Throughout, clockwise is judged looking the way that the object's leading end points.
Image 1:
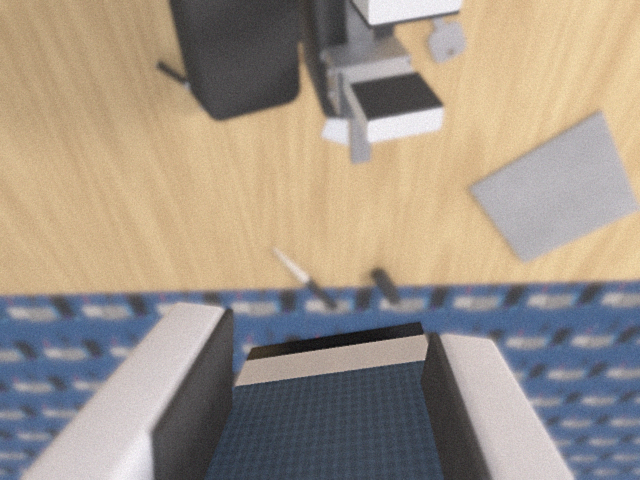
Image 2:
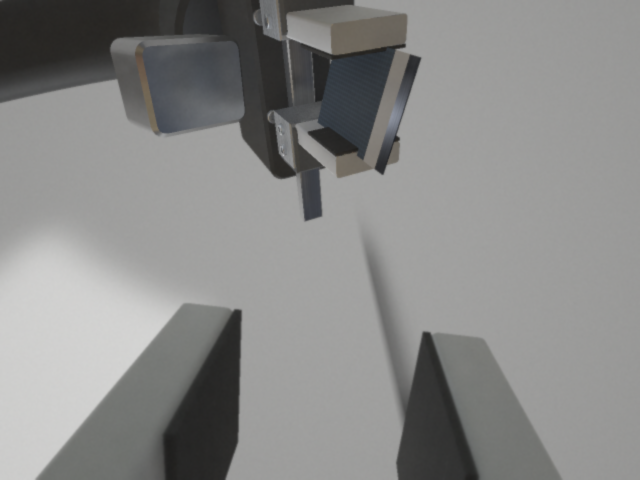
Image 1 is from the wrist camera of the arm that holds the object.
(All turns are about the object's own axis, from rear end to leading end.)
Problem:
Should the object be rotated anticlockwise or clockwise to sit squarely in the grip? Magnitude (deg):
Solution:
clockwise, 18.1 degrees
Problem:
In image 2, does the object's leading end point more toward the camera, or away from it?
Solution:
toward
